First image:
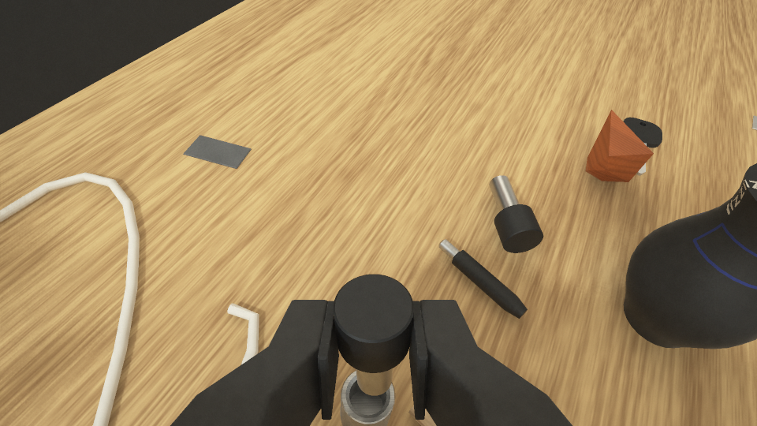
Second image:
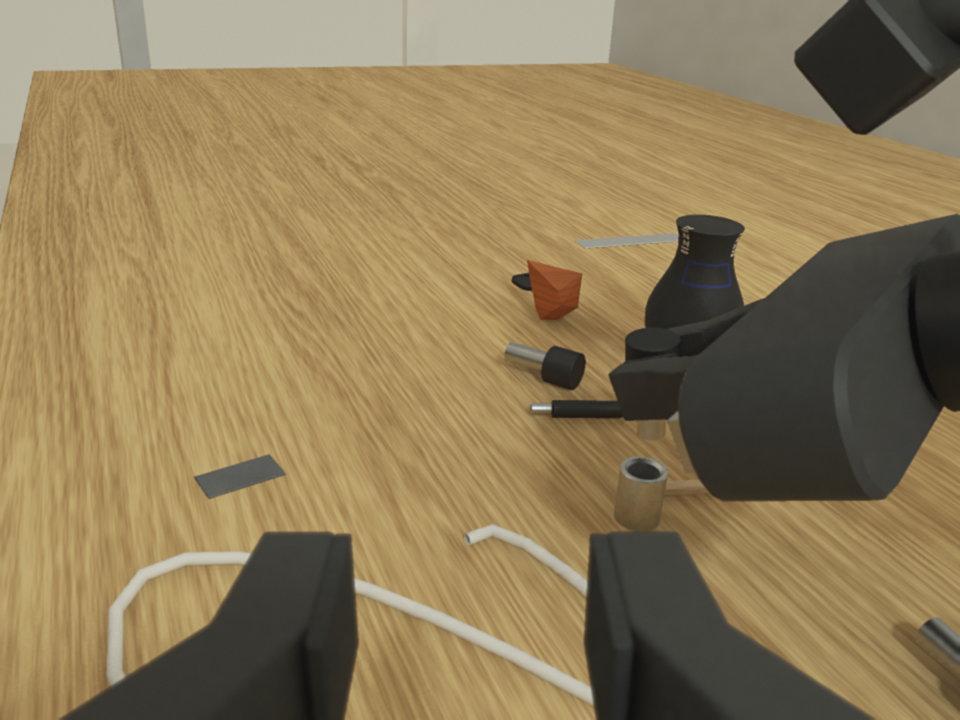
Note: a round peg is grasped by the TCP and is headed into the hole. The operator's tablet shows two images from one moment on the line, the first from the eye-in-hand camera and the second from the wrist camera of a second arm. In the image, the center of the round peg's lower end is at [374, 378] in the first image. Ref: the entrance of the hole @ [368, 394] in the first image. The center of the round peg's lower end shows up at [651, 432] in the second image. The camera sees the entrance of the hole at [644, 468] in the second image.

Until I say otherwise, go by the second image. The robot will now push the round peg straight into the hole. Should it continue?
Not yet. Tilt the round peg's top 6.7 deg right, pivoting on its tip. Move the round peg 1 mm to the near side. Then guide it straight in.
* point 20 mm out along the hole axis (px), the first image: [371, 373]
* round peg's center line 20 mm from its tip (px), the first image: [374, 346]
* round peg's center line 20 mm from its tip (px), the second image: [651, 387]
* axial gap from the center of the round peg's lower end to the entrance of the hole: 16 mm
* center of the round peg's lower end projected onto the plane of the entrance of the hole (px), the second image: [645, 467]
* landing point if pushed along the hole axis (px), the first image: [371, 394]
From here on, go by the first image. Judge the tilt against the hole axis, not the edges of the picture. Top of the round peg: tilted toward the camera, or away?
Away
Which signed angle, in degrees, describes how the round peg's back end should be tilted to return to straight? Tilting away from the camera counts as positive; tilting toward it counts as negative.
-4.8°
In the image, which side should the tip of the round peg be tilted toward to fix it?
Left
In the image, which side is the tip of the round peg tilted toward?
Right
